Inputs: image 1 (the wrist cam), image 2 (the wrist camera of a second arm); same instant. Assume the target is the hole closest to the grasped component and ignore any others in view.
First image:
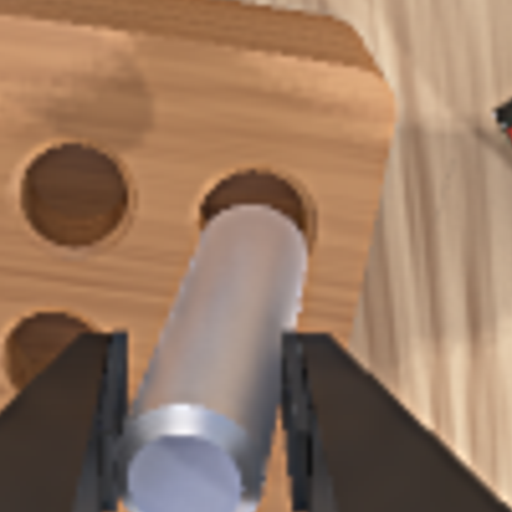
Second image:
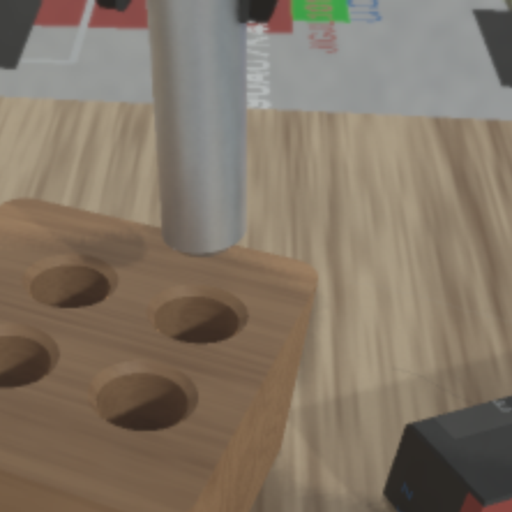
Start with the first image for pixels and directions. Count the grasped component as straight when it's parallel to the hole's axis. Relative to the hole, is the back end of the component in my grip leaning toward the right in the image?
No

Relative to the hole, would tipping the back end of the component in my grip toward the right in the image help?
Yes
